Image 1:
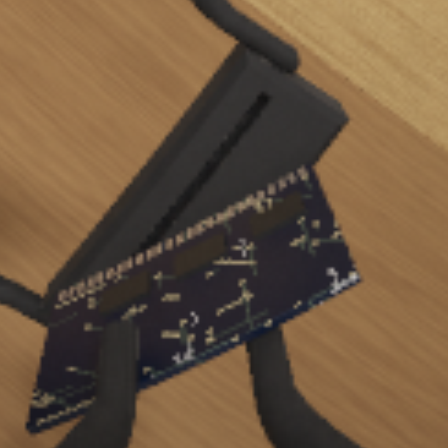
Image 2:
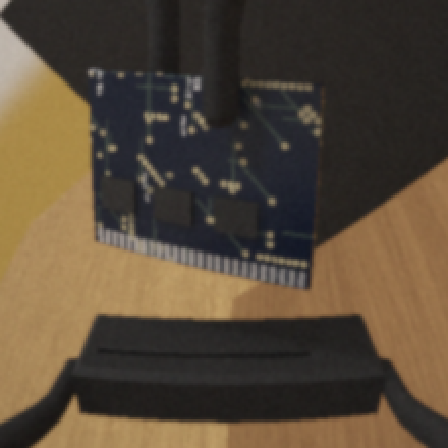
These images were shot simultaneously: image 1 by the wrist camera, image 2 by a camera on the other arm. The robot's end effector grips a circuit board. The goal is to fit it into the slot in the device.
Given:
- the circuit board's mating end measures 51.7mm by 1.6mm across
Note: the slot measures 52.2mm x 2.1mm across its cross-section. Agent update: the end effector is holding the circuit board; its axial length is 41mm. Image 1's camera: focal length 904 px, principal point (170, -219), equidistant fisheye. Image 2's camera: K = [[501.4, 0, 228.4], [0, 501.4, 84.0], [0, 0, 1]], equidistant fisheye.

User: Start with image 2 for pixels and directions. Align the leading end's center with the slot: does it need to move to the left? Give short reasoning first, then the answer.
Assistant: Leading end at (192, 265), slot at (203, 354)
Gap along the axis ≈ 27.5 mm
Pushed straight in, it lands at (196, 361)
Its miss has a component of 7.6 px to the left
Scale that way ≈ 4.16 px/mm
Offset = 7.6 / 4.16 = 1.8 mm
So: no
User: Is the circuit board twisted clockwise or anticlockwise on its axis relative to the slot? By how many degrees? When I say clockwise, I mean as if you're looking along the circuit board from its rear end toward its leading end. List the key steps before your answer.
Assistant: Across its leading end, its midline runs from (99, 241) to (307, 288)
Matched to the slot, that would run from (79, 258) to (310, 266)
So it's rolled about 24° clockwise
So: 24° clockwise
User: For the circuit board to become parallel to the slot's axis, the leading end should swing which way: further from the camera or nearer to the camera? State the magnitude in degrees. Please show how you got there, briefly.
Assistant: If it were straight, the circuit board would be seen about 60° from end-on
It's seen about 63° from end-on
Its rear end leans 63 - 60 = 3° further from the camera, so its leading end points nearer to the camera
So: 3° further
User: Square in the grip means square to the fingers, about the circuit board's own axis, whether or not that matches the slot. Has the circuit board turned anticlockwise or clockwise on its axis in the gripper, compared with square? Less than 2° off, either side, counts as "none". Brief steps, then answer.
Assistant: Across its leading end, its midline runs from (99, 241) to (307, 288)
Square in the fingers, that would run from (136, 228) to (273, 314)
So it's rolled about 28° anticlockwise
So: anticlockwise
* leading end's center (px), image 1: (182, 236)
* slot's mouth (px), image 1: (189, 194)
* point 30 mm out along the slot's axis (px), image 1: (188, 255)
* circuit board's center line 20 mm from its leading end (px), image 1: (185, 292)
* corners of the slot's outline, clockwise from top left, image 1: (261, 94), (270, 99), (121, 285), (112, 280)
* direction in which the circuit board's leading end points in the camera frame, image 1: [-0.01, 0.03, 1.00]
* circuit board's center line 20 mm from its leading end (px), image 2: (192, 177)
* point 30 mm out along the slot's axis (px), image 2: (200, 250)
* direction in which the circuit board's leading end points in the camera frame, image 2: [-0.02, 0.99, 0.10]
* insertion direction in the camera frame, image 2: [0.00, 0.99, 0.16]
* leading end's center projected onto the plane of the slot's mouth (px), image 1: (184, 182)
